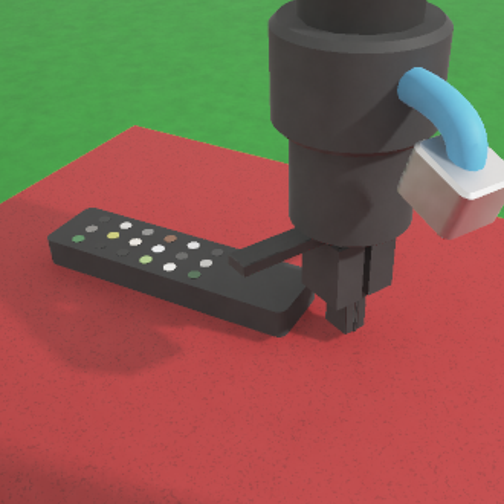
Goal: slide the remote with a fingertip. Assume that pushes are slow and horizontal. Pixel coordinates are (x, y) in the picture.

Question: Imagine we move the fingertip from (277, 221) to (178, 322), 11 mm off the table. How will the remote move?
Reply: It slides, and turns clockwise by about 45° (seen from above).
